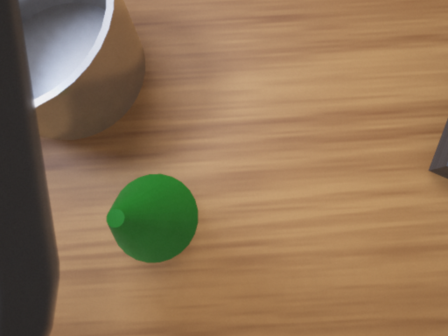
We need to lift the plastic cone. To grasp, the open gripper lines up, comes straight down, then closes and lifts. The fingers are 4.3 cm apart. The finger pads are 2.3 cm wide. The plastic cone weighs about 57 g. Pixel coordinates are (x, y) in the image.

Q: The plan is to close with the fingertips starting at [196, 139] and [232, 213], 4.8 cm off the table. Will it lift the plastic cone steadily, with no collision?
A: No
